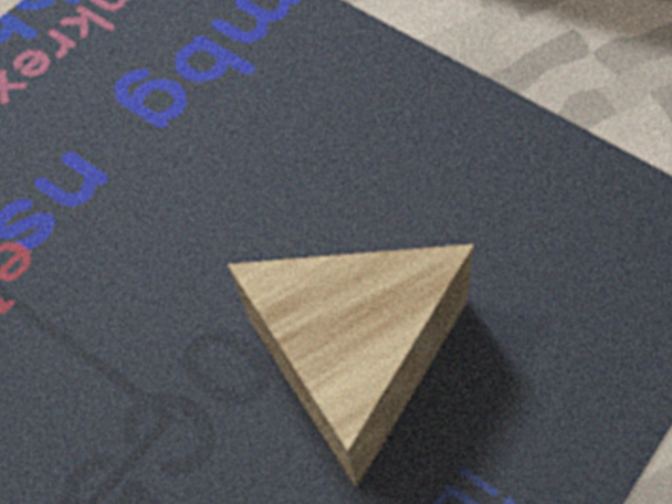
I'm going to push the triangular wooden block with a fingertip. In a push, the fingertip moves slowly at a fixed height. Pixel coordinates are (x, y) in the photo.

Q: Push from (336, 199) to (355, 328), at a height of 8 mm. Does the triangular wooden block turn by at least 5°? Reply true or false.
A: false
